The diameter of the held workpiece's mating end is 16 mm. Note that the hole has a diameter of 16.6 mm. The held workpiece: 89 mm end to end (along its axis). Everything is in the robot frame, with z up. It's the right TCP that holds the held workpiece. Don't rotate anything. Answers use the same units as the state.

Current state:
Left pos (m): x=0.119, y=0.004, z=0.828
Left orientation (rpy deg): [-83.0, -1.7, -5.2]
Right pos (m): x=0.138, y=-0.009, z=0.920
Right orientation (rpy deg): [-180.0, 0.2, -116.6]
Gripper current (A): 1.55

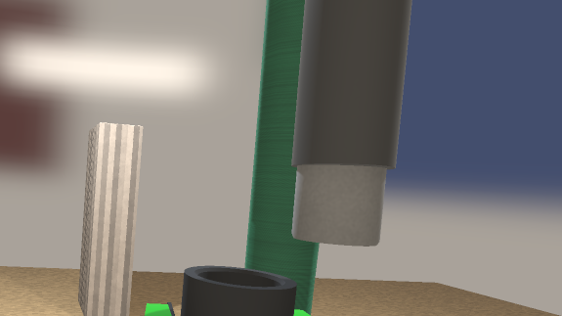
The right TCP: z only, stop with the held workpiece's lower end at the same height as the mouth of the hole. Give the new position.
x=0.138, y=-0.009, z=0.911

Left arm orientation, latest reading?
[-83.0, -1.7, -5.2]
